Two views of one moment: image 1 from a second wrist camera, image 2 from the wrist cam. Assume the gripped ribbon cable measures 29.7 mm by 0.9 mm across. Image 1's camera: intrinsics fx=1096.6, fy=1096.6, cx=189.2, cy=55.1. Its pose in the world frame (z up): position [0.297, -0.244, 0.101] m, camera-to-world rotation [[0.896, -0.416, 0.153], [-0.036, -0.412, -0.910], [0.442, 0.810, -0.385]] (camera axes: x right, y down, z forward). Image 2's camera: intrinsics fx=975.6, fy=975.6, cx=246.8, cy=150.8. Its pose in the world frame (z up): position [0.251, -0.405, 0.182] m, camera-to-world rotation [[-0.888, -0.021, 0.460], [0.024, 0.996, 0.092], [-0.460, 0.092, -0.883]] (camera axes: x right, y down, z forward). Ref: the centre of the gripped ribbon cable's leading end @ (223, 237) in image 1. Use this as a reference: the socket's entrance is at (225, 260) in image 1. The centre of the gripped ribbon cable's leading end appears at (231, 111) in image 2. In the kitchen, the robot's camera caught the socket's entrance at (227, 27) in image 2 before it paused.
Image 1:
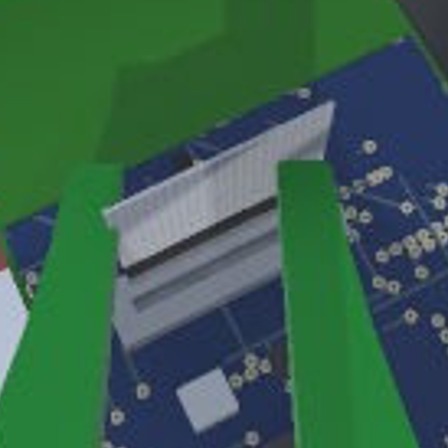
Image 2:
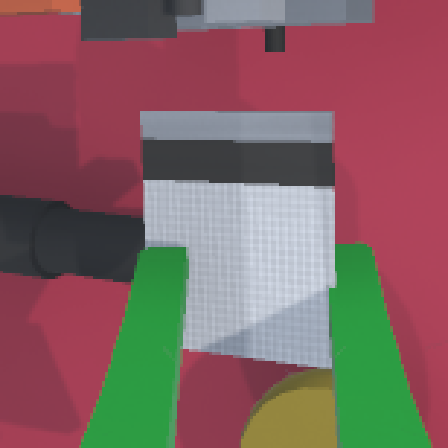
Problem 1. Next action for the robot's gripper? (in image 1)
It's lined up and straight, so guide it straight in.

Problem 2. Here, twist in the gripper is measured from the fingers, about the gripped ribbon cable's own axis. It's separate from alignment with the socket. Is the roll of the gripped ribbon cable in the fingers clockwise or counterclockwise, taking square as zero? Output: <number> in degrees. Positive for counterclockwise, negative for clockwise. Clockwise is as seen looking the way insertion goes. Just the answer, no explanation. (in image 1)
26

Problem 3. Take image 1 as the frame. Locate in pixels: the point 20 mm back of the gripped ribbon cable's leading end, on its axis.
(221, 195)

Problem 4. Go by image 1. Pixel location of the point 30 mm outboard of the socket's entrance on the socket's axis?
(224, 202)

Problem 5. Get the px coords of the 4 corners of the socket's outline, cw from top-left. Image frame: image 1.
(131, 299), (311, 210), (317, 221), (137, 311)

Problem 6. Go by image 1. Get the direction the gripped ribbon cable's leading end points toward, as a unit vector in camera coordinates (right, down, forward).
[0.04, 0.42, 0.91]

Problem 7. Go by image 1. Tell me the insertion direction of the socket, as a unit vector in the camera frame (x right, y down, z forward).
[0.04, 0.41, 0.91]

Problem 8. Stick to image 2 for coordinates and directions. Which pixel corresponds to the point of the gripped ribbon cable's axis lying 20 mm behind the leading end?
(235, 253)

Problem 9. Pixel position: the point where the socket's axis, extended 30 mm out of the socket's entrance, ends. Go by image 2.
(233, 244)

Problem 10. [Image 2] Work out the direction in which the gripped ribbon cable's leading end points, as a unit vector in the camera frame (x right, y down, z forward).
[-0.03, -0.99, -0.10]

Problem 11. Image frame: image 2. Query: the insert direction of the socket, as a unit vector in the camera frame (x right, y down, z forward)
[-0.02, -1.00, -0.09]

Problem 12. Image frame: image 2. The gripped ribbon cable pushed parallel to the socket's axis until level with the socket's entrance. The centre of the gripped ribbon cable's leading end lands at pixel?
(229, 27)

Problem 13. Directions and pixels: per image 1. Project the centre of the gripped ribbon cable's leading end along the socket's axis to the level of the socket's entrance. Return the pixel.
(224, 257)

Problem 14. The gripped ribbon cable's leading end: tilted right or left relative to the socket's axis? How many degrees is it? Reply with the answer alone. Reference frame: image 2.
0°
